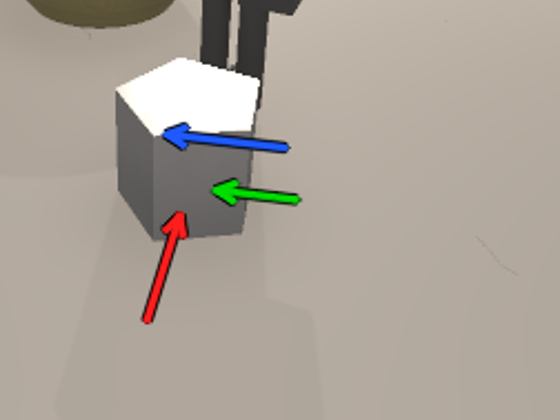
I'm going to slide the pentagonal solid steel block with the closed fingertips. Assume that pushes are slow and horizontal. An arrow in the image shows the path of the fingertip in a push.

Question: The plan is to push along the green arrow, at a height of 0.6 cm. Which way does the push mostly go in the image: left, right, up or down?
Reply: left

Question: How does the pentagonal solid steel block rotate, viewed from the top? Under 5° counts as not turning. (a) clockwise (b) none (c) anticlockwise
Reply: b
